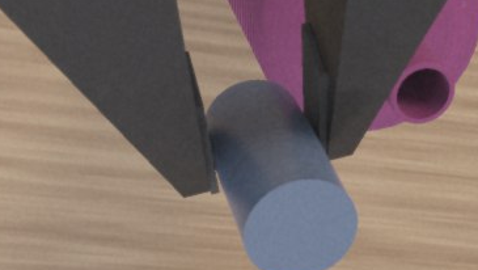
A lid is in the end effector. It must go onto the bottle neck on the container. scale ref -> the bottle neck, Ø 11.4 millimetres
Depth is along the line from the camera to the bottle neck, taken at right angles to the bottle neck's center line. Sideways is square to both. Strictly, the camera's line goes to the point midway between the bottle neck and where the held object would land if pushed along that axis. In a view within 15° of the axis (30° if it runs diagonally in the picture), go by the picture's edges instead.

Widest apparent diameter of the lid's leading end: 100 px
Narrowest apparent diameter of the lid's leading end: 87 px
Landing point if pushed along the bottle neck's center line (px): (249, 117)
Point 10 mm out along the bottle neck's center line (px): (443, 121)
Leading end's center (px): (252, 124)
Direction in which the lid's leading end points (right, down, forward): [-0.27, -0.47, 0.84]

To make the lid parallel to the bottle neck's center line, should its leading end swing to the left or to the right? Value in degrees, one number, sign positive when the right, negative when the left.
1

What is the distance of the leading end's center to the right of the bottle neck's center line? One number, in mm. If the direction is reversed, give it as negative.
-26.4

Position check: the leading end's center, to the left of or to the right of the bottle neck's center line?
Left
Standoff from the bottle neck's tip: 2.4 mm
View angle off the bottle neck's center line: 32 degrees
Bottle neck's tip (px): (423, 93)
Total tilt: 1 degree
